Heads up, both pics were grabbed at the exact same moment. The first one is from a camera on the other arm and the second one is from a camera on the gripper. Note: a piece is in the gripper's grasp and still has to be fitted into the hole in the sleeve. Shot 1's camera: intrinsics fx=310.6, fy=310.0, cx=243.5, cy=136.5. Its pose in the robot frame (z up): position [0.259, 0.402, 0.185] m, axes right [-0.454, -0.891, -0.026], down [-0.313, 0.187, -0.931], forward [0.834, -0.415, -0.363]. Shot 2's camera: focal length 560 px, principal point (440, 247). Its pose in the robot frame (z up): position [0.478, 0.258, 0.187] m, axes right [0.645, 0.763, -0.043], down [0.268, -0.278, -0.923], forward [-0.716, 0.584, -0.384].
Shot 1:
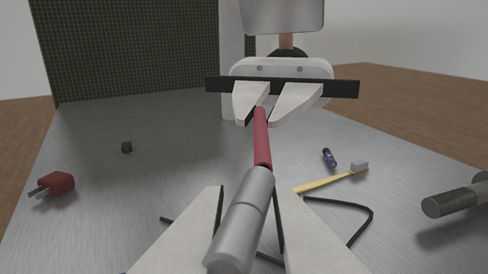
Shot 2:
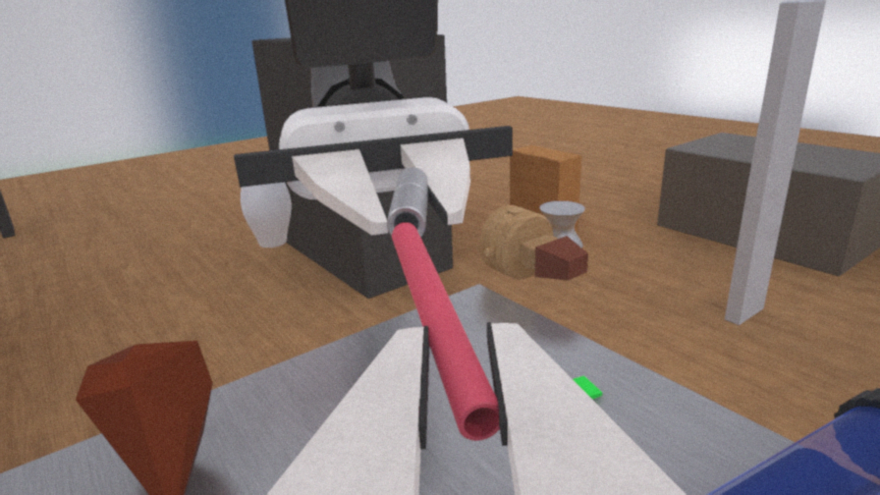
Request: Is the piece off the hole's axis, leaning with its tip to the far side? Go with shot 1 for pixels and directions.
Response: no
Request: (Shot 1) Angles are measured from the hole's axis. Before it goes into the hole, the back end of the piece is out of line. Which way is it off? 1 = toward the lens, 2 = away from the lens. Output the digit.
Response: 2
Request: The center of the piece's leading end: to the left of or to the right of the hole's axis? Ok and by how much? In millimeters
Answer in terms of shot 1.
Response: 0.0 mm
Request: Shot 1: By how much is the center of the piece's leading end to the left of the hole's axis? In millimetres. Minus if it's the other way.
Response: 0.0
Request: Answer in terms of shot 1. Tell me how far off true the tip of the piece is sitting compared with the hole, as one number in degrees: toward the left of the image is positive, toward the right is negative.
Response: -11°
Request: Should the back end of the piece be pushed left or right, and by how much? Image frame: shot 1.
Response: Right, 11°
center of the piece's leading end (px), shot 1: (263, 170)
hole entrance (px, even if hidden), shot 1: (259, 180)
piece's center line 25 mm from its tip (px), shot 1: (261, 146)
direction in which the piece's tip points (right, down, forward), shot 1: [-0.03, 0.36, -0.93]
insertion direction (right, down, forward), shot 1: [-0.23, 0.35, -0.91]
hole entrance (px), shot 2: (406, 225)
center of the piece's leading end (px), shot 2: (404, 234)
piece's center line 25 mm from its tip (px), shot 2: (419, 270)
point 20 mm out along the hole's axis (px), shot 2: (402, 251)
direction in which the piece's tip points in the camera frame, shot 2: [-0.20, -0.37, 0.90]
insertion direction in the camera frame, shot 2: [0.00, -0.39, 0.92]
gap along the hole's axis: 8.0 mm
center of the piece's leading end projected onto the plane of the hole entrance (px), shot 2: (406, 225)
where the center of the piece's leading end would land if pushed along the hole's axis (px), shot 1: (259, 180)
